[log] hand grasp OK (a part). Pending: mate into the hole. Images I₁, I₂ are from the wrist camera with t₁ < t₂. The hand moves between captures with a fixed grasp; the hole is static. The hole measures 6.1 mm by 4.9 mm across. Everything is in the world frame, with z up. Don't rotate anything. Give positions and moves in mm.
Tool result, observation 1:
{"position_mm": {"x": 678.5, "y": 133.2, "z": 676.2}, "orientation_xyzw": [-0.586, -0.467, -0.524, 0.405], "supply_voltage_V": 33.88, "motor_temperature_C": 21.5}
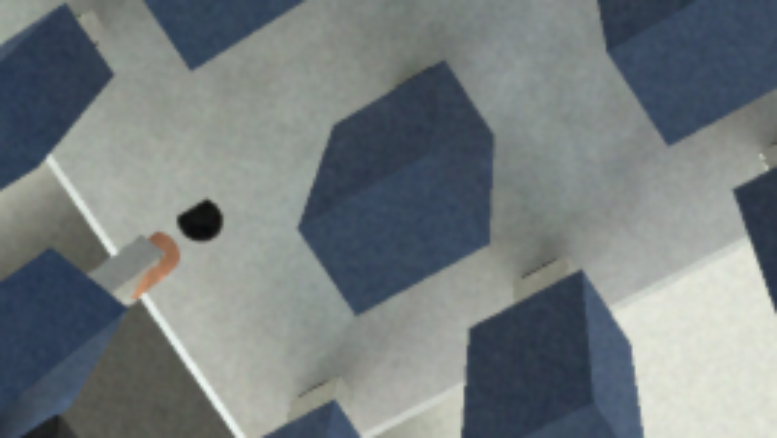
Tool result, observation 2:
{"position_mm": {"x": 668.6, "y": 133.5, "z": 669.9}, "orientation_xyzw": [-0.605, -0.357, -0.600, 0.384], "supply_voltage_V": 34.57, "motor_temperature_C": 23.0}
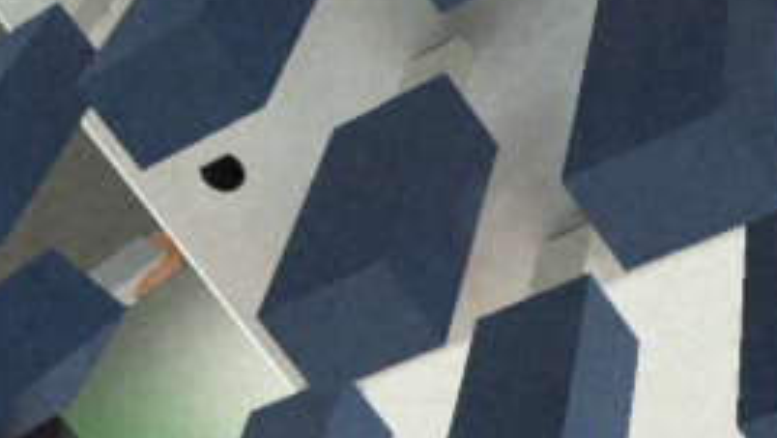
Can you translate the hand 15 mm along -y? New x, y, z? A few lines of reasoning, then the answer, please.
Now at {"x": 668.6, "y": 133.5, "z": 669.9}
Move by {"x": 0.0, "y": -15.0, "z": 0.0}
x: 668.6 + 0.0 = 668.6
y: 133.5 - 15.0 = 118.5
z: 669.9 + 0.0 = 669.9
Final answer: {"x": 668.6, "y": 118.5, "z": 669.9}

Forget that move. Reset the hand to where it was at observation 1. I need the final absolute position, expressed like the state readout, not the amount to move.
{"x": 678.5, "y": 133.2, "z": 676.2}
